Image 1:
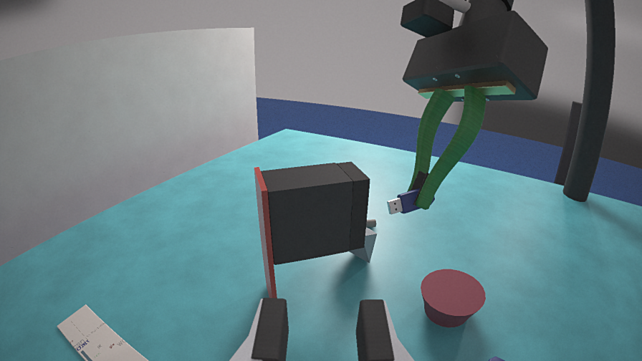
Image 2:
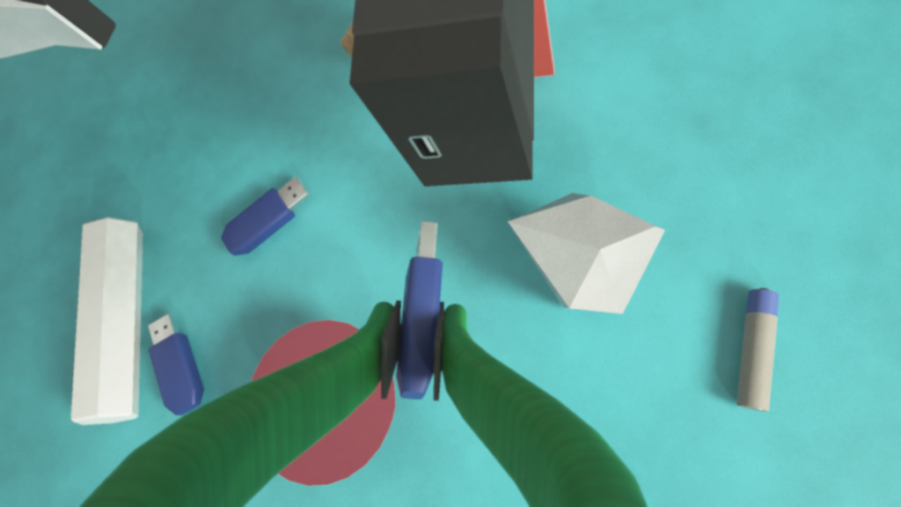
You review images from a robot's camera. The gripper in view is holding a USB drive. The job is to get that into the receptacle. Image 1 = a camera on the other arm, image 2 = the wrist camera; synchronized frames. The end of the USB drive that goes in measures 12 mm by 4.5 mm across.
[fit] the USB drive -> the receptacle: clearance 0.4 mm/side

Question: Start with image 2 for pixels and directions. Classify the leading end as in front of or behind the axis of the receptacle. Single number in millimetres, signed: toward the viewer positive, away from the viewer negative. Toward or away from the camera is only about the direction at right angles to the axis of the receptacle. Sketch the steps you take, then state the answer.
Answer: Image 2: leading end at (427, 230), receptacle at (425, 147)
Image 1: leading end at (388, 207), receptacle at (362, 213)
Let g be the gap along the axis, d the offset away from image 2's camera, and s the offset to the right in image 2
s ≈ 1.9 mm
In image 2 it looks 23.7 mm out along the axis: 0.89 g + 0.45 d = 23.7
In image 1 it looks -1.1 mm across the axis (down is positive): 0.96 d - 0.27 s = -1.1
Solving: g = 26.9 mm, d = -0.6 mm
So: 0.6

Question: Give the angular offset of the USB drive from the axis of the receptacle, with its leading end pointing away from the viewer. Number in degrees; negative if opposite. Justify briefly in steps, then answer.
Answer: If it were straight, the USB drive would be seen about 71° from end-on
It's seen about 64° from end-on
Its back end leans 71 - 64 = 7° toward the viewer, so its leading end points away from the viewer
So: 7

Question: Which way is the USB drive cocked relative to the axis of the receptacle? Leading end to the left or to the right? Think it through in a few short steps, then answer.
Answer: Leading end at (427, 230)
30 mm back along its center line: (418, 329)
If it were straight, that would be at (421, 332)
The difference has a component of 3.3 px to the left
At about 3.65 px/mm, that's 3.3 / 3.65 = 0.9 mm
Its back end leans asin(0.9 / 30) = 2° that way, so its leading end points to the right
So: Right

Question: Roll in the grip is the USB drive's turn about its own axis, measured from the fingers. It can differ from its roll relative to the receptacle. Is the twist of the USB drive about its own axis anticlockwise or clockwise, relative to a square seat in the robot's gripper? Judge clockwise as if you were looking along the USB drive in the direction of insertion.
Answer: Clockwise

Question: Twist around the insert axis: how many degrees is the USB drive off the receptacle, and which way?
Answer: 23°, clockwise

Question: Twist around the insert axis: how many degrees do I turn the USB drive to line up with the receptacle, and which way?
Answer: 23°, counterclockwise
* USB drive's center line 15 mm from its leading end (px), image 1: (403, 203)
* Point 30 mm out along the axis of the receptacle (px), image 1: (393, 208)
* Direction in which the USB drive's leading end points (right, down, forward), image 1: [-0.95, 0.23, -0.23]
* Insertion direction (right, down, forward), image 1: [-0.96, 0.12, -0.27]
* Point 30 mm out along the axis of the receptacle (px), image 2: (420, 240)
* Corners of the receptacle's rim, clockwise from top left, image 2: (411, 138), (428, 136), (439, 155), (423, 157)
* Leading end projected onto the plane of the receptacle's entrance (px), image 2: (431, 146)
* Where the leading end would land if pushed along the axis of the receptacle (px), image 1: (361, 212)

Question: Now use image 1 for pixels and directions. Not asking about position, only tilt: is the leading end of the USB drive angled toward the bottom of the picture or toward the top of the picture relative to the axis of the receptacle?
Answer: Down
